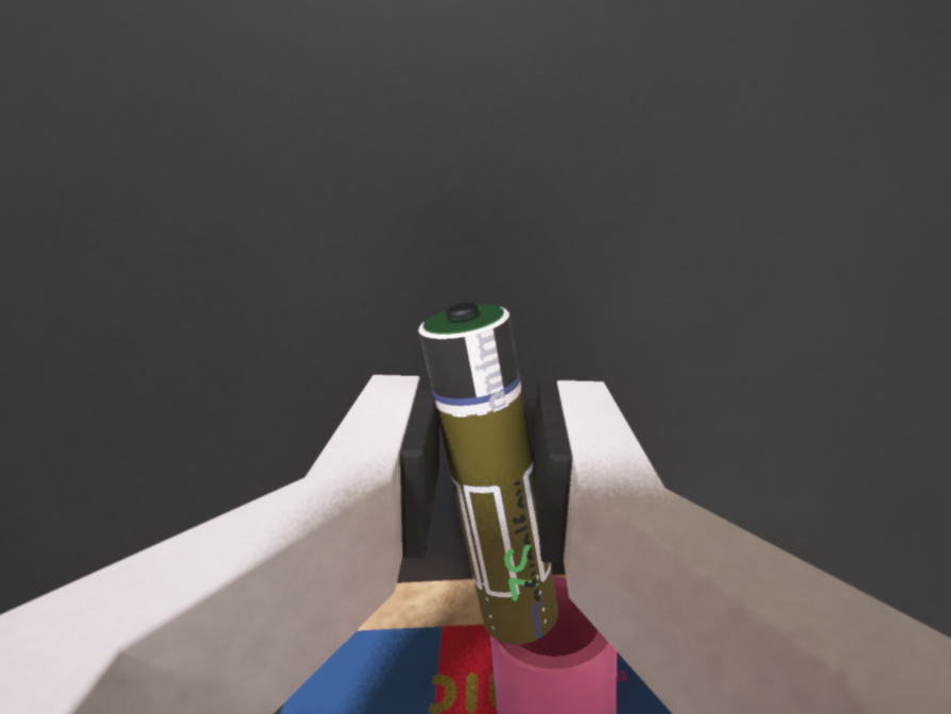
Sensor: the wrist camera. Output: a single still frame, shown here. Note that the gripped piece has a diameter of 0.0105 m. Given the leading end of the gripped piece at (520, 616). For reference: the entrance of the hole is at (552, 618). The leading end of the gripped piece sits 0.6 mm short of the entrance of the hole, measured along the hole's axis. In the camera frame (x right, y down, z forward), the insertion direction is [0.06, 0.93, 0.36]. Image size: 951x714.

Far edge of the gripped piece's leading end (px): (520, 590)
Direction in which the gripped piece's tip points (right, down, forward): [0.16, 0.92, 0.35]
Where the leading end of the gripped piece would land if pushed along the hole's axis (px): (521, 619)
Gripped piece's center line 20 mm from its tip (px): (497, 494)
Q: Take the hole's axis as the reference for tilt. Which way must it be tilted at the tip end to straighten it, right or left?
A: left
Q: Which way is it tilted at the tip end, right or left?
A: right
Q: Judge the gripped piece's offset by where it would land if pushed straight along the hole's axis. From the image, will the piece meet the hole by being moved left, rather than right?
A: No
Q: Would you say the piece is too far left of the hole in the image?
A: Yes
